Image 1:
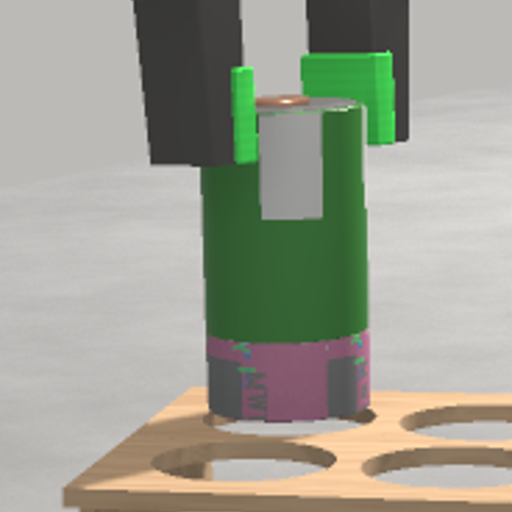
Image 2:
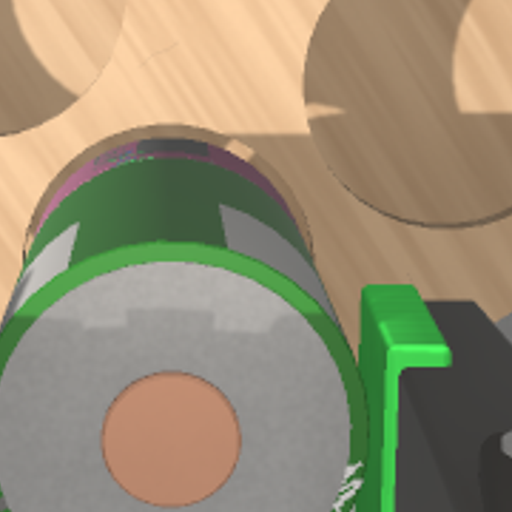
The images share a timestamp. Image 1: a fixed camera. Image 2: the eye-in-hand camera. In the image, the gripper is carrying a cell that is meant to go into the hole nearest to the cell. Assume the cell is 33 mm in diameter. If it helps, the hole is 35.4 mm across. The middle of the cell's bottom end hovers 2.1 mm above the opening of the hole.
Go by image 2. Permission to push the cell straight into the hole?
Yes. It's lined up and straight, so slide it straight in.
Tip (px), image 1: [289, 406]
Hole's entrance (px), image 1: [289, 417]
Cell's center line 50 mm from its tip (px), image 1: [282, 160]
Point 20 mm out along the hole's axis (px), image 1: [287, 319]
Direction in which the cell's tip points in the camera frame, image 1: [0.04, 0.97, 0.25]
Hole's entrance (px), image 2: [168, 269]
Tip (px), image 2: [167, 273]
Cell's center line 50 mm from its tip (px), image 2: [170, 397]
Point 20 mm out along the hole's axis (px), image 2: [168, 308]
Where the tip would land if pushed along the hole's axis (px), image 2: [167, 269]
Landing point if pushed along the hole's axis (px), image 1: [289, 417]
